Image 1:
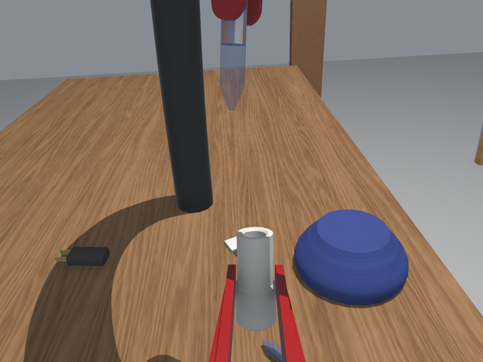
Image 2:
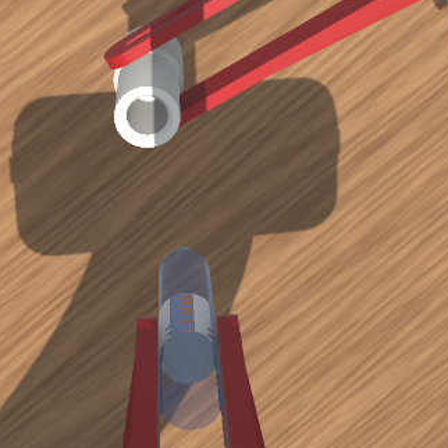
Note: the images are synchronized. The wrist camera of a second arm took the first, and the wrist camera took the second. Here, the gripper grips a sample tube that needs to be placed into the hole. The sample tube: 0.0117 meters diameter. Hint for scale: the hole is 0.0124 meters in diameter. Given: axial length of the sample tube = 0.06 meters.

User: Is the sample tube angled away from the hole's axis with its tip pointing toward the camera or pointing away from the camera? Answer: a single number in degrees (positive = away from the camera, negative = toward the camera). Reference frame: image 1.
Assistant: 2

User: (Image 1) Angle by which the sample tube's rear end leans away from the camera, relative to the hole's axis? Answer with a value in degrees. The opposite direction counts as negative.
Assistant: -2

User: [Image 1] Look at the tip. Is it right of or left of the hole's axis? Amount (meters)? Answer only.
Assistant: left, 0.011 m

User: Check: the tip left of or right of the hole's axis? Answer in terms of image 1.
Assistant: left

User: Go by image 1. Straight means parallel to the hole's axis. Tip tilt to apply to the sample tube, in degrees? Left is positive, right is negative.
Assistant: -3°

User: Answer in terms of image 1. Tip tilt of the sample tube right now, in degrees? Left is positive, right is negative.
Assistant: +3°

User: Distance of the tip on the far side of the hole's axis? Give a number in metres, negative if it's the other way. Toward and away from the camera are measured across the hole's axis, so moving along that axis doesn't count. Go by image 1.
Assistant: -0.005

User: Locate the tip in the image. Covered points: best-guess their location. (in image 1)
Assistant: (231, 109)

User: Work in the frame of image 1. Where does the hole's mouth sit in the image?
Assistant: (254, 232)

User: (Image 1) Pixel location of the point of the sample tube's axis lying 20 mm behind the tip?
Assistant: (232, 66)

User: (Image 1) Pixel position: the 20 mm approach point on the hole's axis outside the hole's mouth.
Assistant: (254, 196)

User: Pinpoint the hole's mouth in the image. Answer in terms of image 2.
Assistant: (147, 117)

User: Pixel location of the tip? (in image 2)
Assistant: (183, 252)

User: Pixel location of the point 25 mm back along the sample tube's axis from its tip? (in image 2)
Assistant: (185, 305)

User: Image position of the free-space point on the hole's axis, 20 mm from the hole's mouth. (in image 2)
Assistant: (146, 146)

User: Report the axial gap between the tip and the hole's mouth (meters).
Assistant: 0.065 m

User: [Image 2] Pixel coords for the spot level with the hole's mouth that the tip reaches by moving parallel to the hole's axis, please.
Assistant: (179, 137)

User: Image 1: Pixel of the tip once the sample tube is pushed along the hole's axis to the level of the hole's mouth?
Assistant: (234, 236)
